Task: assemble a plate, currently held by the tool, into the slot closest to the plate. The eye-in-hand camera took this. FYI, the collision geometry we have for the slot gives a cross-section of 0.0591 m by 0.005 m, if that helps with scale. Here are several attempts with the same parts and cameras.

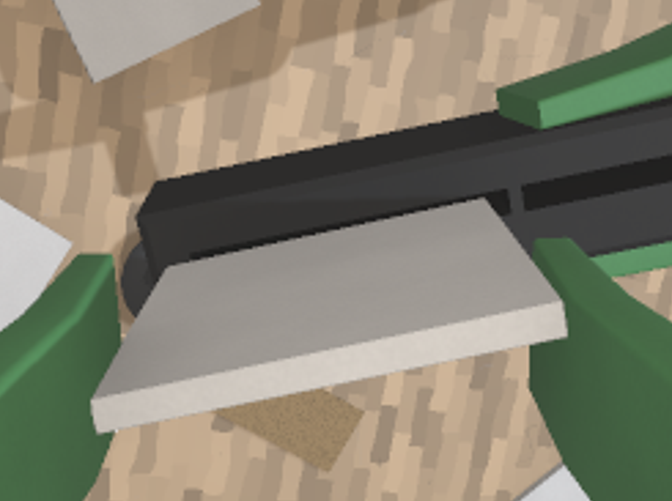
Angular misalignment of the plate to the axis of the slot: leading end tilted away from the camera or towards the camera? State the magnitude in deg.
Away, 4 degrees
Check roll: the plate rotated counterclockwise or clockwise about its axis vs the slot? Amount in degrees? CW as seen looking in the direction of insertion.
Counterclockwise, 1 degree
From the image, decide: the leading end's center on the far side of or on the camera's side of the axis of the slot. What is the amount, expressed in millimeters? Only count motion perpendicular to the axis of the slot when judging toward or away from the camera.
Far side, 1 mm
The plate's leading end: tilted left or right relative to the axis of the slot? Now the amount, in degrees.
Right, 1 degree
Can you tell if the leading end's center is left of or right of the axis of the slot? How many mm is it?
Left, 4 mm
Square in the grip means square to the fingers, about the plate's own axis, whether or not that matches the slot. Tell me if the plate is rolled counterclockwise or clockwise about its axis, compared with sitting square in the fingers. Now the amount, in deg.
Counterclockwise, 11 degrees

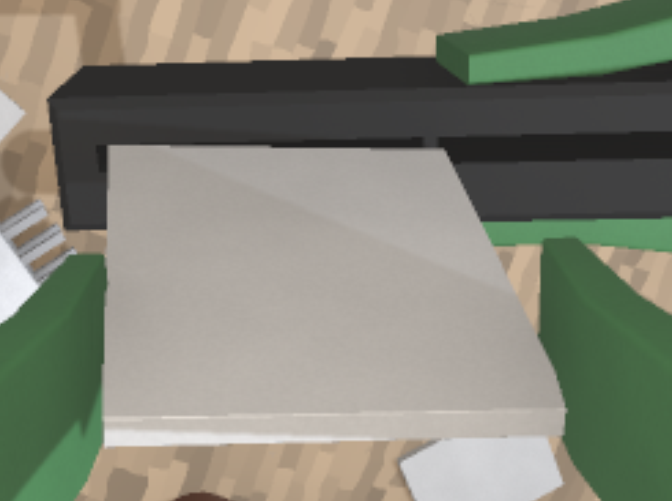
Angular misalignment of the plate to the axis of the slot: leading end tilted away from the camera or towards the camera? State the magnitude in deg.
Towards, 8 degrees
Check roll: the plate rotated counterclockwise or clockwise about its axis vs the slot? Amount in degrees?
Clockwise, 6 degrees
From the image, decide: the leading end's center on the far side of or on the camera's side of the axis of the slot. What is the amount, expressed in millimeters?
Camera's side, 2 mm
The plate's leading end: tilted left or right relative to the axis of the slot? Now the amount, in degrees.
Left, 13 degrees
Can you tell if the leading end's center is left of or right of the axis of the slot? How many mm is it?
Right, 4 mm
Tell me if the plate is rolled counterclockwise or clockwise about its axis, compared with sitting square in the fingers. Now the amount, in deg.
Clockwise, 6 degrees
